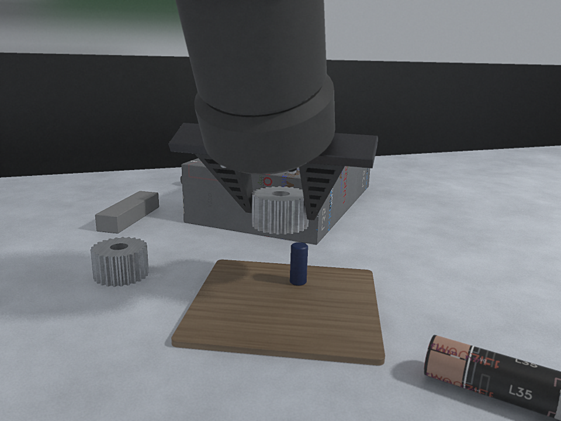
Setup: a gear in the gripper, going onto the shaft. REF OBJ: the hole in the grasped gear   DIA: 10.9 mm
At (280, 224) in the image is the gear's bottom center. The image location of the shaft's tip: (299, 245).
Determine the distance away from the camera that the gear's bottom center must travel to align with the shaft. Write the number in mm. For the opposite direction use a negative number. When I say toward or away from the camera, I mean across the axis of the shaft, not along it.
-3.9

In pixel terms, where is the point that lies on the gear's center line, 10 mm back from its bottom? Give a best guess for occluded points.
(280, 208)

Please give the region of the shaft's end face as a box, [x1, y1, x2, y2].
[291, 242, 307, 247]

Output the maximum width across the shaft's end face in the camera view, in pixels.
15 px

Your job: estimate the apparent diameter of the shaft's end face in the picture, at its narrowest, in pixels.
6 px

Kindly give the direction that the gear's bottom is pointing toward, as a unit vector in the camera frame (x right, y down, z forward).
[-0.01, 0.95, 0.30]

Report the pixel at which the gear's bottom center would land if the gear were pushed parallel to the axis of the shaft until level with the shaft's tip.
(279, 241)

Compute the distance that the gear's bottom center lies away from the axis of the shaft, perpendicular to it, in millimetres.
12.5 mm
